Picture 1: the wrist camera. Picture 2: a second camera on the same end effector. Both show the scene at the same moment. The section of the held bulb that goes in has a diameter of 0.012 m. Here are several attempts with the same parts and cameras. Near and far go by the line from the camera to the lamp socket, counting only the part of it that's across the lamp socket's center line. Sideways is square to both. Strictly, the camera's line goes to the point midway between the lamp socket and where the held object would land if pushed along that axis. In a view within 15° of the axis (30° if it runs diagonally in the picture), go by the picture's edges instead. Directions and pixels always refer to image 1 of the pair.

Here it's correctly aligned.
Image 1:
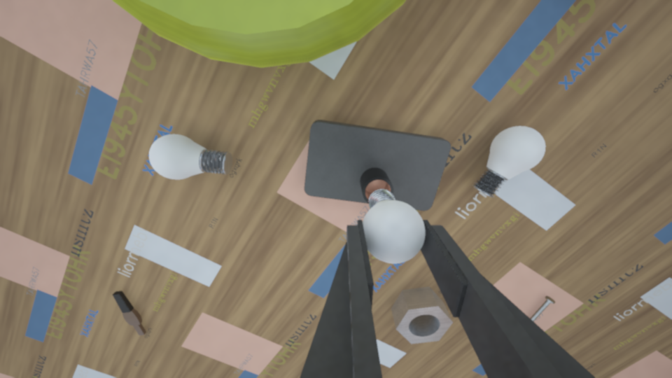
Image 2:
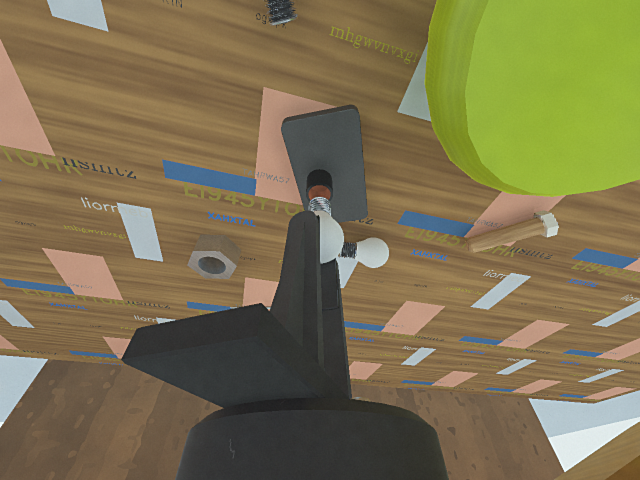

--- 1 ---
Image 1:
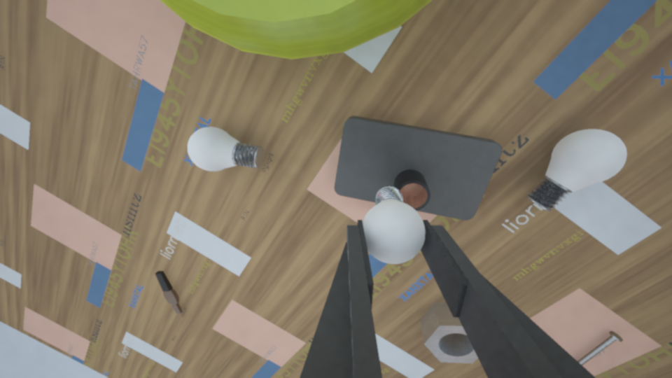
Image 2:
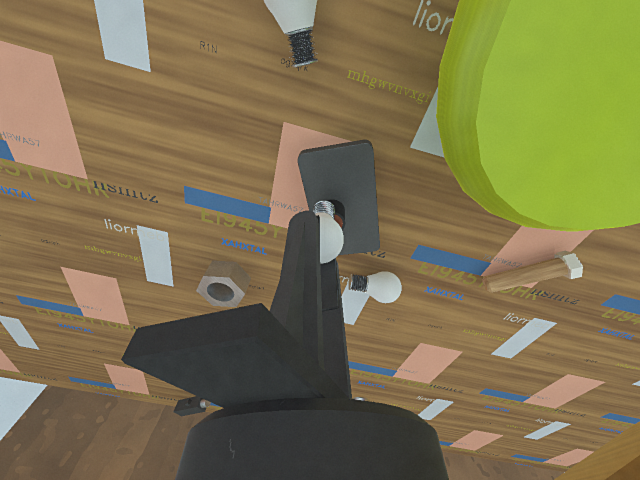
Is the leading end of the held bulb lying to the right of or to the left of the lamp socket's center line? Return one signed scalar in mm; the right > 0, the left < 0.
-10.4
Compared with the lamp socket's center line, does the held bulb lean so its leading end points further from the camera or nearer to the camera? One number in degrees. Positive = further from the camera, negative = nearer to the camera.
-3.4

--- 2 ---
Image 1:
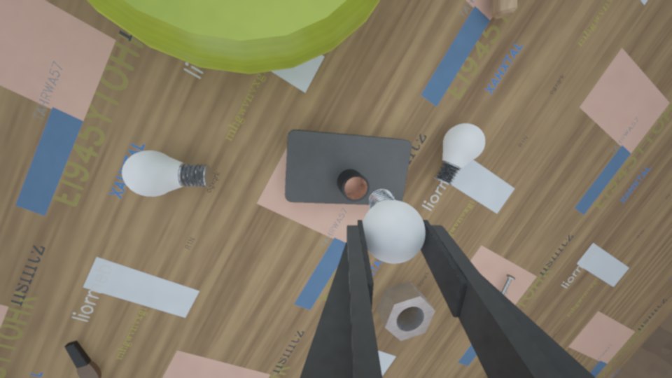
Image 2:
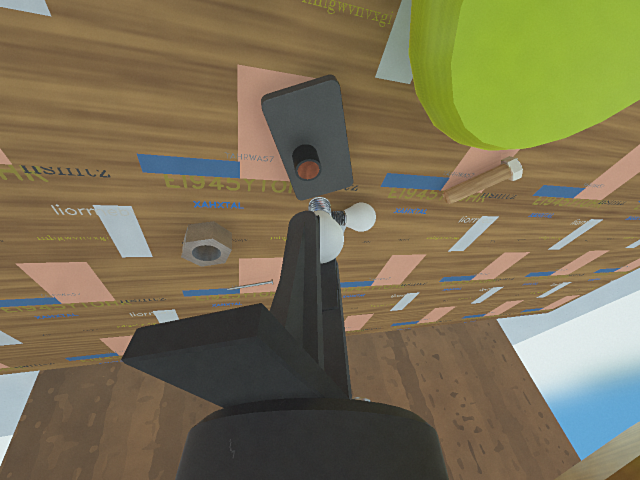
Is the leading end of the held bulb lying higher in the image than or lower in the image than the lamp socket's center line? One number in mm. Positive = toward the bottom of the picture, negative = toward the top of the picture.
-0.4
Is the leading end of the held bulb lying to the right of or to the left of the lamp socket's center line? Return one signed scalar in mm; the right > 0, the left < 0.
5.8
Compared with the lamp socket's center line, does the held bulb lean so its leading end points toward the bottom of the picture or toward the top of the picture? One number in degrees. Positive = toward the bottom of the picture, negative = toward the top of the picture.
-7.3

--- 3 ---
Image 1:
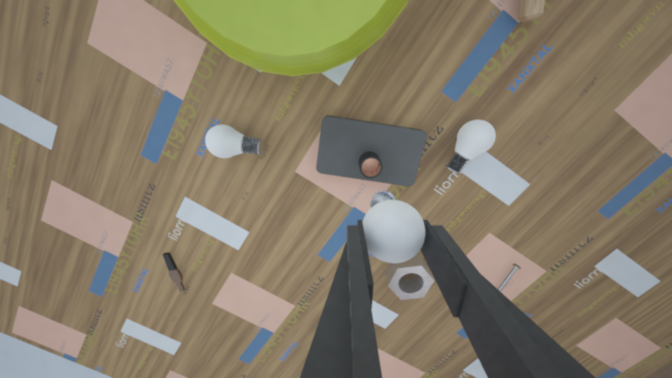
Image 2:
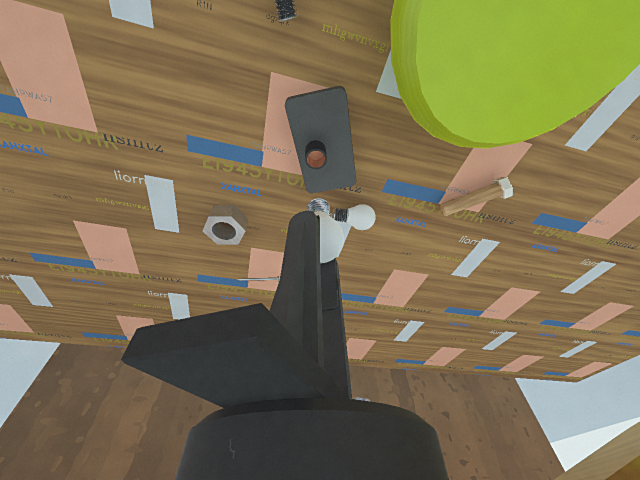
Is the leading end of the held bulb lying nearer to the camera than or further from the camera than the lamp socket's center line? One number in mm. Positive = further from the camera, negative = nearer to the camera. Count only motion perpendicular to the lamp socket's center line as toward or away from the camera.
0.0
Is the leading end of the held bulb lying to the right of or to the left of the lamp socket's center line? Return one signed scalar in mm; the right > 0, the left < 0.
0.0
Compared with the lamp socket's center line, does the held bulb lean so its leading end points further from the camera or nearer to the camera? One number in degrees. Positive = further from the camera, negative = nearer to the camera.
0.0

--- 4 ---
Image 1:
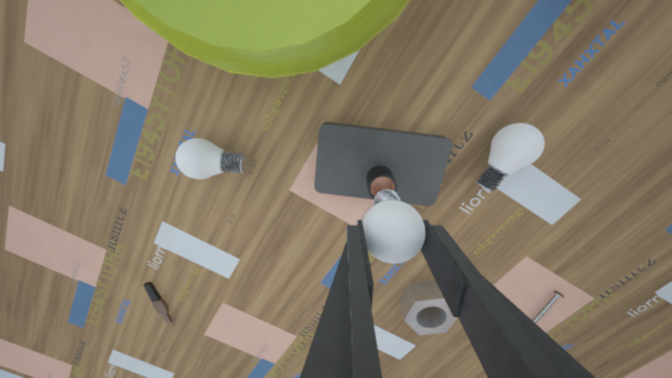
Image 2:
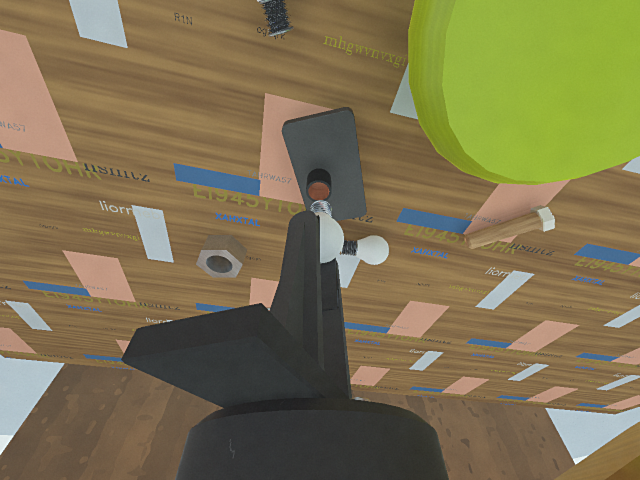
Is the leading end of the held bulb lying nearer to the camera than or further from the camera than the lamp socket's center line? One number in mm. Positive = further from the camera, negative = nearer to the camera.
-1.6
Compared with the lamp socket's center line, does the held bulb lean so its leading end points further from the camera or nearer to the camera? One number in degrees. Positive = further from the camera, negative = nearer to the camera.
1.1

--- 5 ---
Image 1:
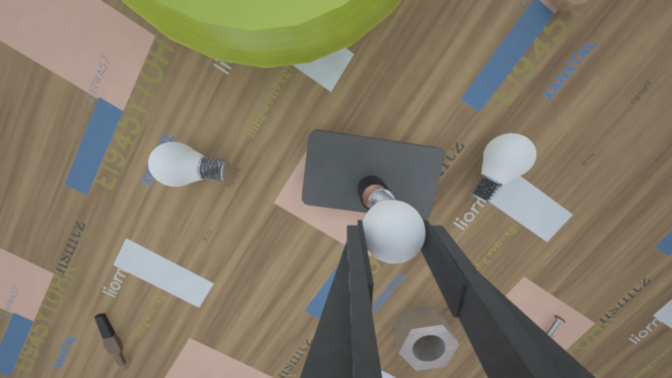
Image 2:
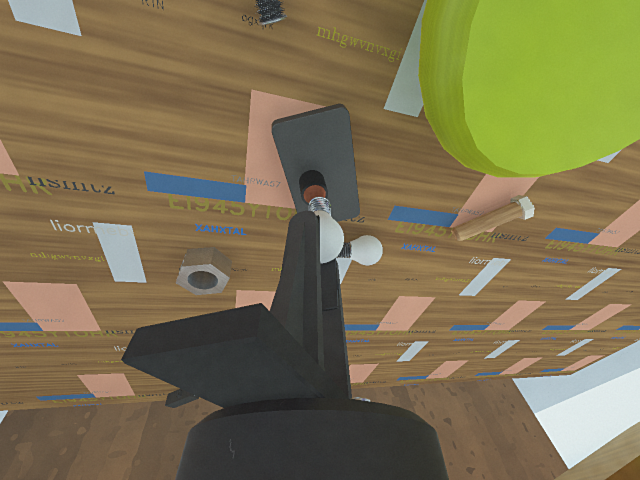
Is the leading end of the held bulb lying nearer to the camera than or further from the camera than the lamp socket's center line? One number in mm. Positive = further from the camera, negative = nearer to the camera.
-0.4
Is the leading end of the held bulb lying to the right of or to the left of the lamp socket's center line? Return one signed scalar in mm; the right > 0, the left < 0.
1.6
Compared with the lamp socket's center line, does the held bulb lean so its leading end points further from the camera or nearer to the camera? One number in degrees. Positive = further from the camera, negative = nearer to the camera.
-6.6
